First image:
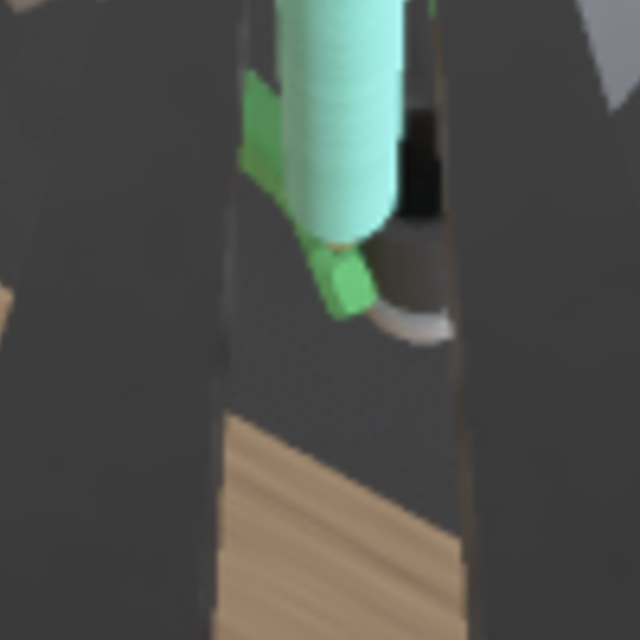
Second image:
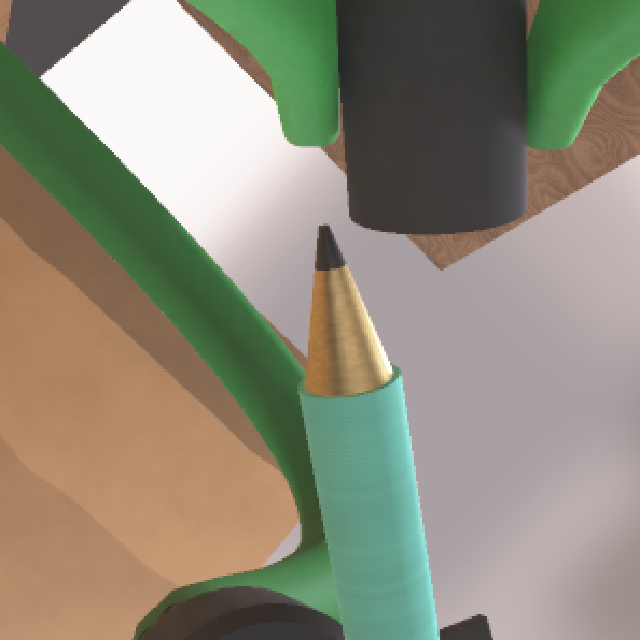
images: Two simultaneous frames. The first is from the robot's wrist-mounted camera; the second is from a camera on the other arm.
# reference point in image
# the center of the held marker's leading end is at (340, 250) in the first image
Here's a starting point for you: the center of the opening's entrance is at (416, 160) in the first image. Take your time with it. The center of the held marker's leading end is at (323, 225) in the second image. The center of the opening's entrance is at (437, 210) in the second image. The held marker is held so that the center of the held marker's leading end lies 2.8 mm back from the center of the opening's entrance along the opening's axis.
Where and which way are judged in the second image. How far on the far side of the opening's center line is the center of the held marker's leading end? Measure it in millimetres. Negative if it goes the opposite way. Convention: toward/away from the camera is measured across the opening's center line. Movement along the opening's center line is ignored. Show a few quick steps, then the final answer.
The second image: leading end at (323, 225), opening at (437, 210)
The first image: leading end at (340, 250), opening at (416, 160)
Let g be the gap along the axis, d the offset away from the second image's camera, and s the offset to the right in the second image
s ≈ -13.3 mm
In the second image it looks 1.3 mm out along the axis: 0.97 g - 0.25 d - 0.01 s = 1.3
In the first image it looks -9.2 mm out along the axis: 0.31 g - 0.89 d + 0.32 s = -9.2
Solving: g = 2.9 mm, d = 6.6 mm
Final answer: 6.6

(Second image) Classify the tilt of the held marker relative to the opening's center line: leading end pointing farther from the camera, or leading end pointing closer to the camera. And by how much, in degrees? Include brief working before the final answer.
Leading end at (323, 225)
50 mm back along its center line: (383, 584)
If it were straight, that would be at (353, 577)
The difference has a component of 10.1 px closer to the camera
At about 4.08 px/mm, that's 10.1 / 4.08 = 2.5 mm
Its back end leans asin(2.5 / 50) = 3° that way, so its leading end points farther from the camera
Final answer: Farther, 3 deg

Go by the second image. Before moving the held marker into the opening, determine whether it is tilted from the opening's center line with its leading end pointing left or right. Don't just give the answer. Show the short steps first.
Leading end at (323, 225)
50 mm back along its center line: (383, 584)
If it were straight, that would be at (353, 577)
The difference has a component of 30.3 px right
At about 7.26 px/mm, that's 30.3 / 7.26 = 4.2 mm
Its back end leans asin(4.2 / 50) = 5° that way, so its leading end points left
Final answer: Left

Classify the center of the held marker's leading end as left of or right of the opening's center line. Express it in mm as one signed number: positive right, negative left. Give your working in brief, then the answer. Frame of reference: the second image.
Leading end at (323, 225), opening at (437, 210)
Gap along the axis ≈ 2.8 mm
Pushed straight in, it lands at (321, 202)
Its miss has a component of 115.2 px left
Scale that way ≈ 8.68 px/mm
Offset = 115.2 / 8.68 = 13.3 mm
Final answer: -13.3
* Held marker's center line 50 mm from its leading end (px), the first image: (340, 62)
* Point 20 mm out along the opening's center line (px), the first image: (411, 102)
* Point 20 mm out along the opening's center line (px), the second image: (443, 373)
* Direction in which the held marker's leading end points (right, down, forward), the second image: [-0.13, -0.91, -0.39]
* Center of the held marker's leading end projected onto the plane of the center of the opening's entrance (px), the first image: (341, 257)
